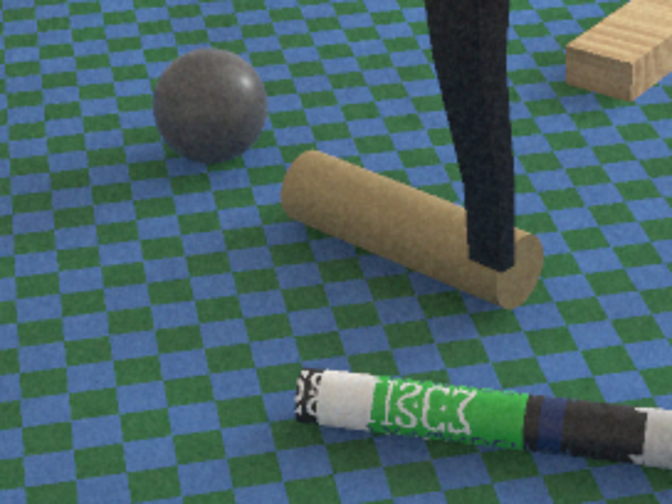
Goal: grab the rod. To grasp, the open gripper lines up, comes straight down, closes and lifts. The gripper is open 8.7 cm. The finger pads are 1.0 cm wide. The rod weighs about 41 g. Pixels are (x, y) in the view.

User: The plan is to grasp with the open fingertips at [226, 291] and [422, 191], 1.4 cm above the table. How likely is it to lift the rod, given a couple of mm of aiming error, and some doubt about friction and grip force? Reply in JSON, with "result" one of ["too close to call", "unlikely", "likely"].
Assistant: {"result": "too close to call"}
